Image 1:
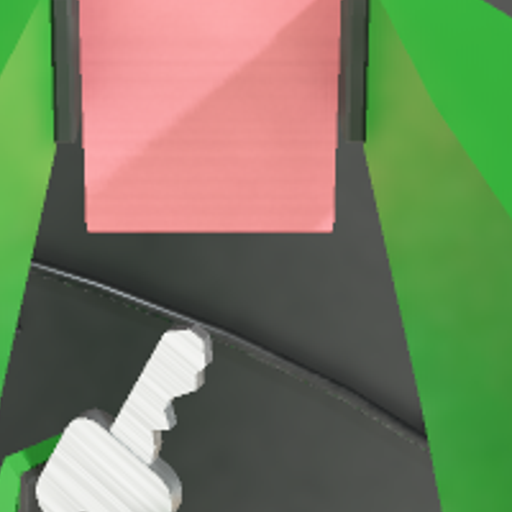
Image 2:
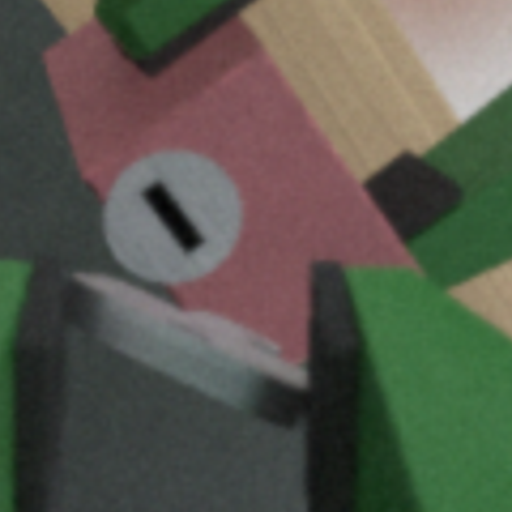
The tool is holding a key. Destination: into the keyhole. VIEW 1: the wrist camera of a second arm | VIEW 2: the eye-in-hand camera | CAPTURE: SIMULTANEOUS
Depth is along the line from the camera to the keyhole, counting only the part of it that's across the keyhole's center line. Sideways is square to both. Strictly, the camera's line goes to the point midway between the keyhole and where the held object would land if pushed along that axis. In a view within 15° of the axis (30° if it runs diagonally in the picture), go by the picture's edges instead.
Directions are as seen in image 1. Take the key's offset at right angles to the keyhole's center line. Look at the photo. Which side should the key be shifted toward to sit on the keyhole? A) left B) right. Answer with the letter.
A
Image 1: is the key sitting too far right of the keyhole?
yes
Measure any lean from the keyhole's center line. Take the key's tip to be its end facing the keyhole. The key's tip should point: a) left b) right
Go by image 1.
a
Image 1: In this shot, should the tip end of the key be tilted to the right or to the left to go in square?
It should be tilted to the left.
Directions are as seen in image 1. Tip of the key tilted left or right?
Right
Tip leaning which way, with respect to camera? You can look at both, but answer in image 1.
Toward the camera.
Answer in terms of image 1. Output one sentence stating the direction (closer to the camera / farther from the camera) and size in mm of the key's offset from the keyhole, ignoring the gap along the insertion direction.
The key is 1 mm closer to the camera.
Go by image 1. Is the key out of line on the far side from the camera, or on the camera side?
On the camera side, 1 mm.
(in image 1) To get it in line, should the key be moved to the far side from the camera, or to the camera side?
To the far side from the camera, 1 mm.
